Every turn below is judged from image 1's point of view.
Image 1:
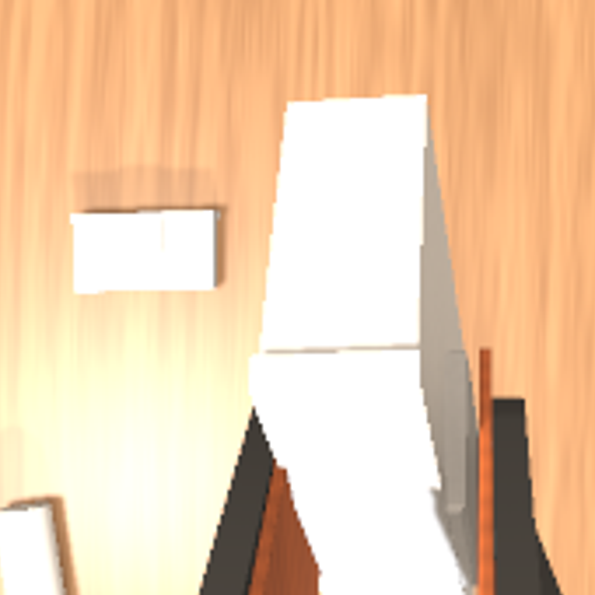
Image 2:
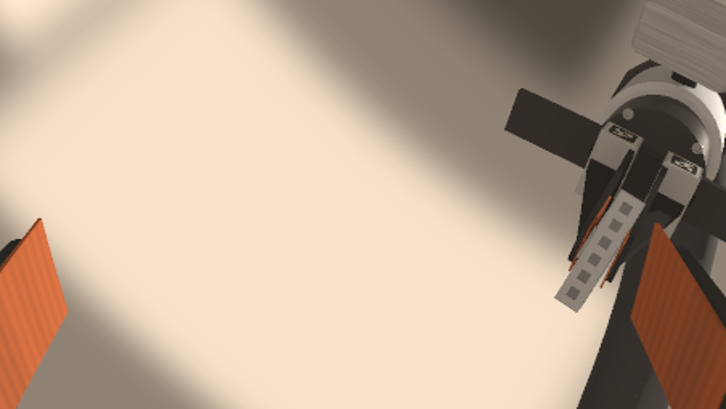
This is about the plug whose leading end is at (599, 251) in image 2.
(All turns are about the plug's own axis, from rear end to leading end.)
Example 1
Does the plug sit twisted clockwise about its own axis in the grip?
no
